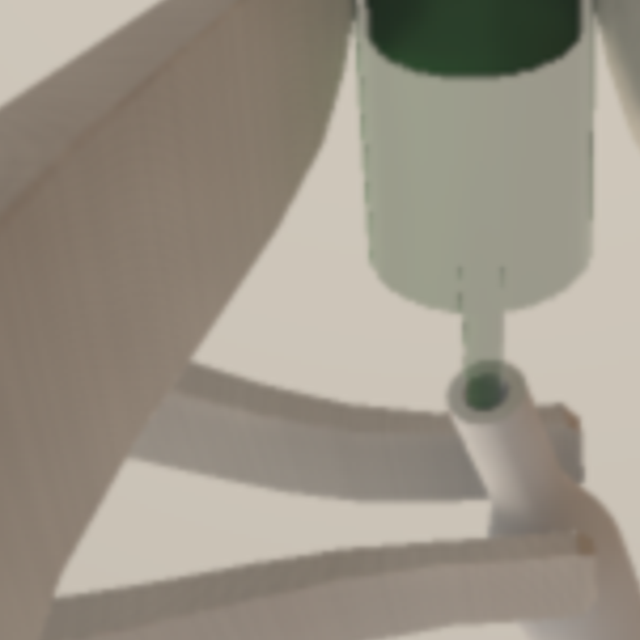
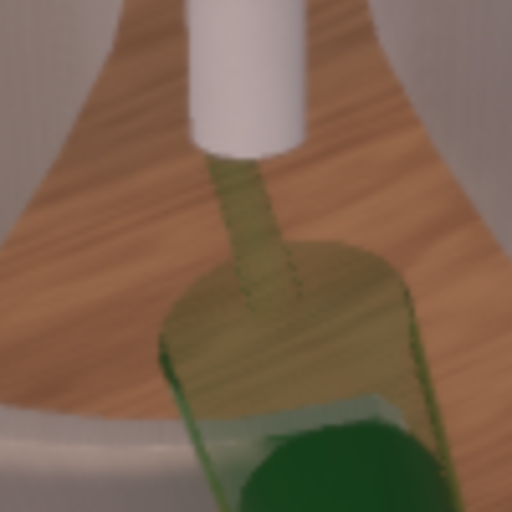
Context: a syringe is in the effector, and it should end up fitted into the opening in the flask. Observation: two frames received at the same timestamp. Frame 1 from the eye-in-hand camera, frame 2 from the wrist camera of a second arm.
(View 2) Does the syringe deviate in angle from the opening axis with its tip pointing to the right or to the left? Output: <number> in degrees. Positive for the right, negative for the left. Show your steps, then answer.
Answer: Tip at [227, 147]
30 mm back along its center line: [304, 388]
If it were straight, that would be at [233, 442]
The difference has a component of 72.4 px to the right
At about 11.37 px/mm, that's 72.4 / 11.37 = 6.4 mm
Its tail end leans asin(6.4 / 30) = 12° that way, so its tip points to the left
Final answer: -12

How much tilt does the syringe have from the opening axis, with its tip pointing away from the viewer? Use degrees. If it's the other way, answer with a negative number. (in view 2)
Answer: -13

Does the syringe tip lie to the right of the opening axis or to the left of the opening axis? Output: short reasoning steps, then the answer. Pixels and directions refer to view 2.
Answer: Tip at [227, 147], opening at [248, 133]
Gap along the axis ≈ 1.2 mm
Pushed straight in, it lands at [226, 133]
Its miss has a component of 21.7 px to the left
Scale that way ≈ 12.53 px/mm
Offset = 21.7 / 12.53 = 1.7 mm
Final answer: Left

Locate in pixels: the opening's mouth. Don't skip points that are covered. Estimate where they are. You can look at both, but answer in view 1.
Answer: [486, 391]

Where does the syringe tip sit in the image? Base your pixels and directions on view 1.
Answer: [483, 398]

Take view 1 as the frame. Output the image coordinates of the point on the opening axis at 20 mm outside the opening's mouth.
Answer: [440, 284]

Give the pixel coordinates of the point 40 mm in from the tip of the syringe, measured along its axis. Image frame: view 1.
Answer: [476, 92]

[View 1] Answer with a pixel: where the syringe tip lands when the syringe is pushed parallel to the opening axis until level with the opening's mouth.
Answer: [486, 404]

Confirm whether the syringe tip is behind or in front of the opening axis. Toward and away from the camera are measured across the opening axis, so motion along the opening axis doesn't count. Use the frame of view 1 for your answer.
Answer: In front

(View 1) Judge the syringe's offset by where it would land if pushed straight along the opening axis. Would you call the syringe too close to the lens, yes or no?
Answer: Yes
